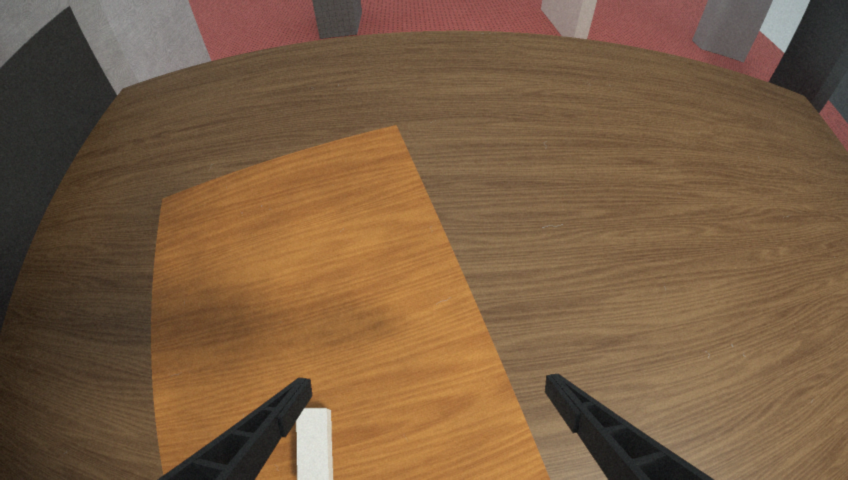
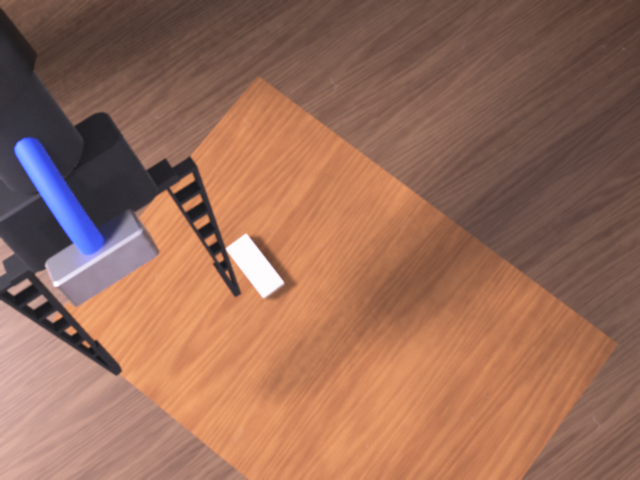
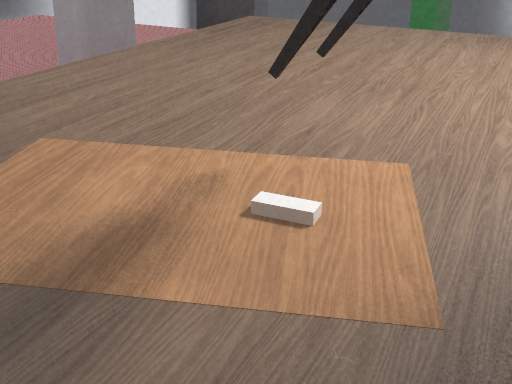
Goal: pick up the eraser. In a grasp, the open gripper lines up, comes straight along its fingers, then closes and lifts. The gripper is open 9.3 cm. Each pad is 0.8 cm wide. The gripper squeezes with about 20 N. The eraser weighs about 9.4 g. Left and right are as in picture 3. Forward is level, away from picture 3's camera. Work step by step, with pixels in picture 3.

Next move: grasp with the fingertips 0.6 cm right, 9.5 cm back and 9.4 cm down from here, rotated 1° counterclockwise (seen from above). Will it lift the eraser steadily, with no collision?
Open fingertips: [284, 240] and [329, 193]
Their height above the table: 0.8 cm
Way in: clear.
The fingers overlap it by 0.5 cm from their tips.
Width at the pads: 2.1 cm
Once gripped, the pads press on it head-on.
Weight: about 9.4 g
Center of mass: [286, 208]
The pads can hold that.
Answer: Yes
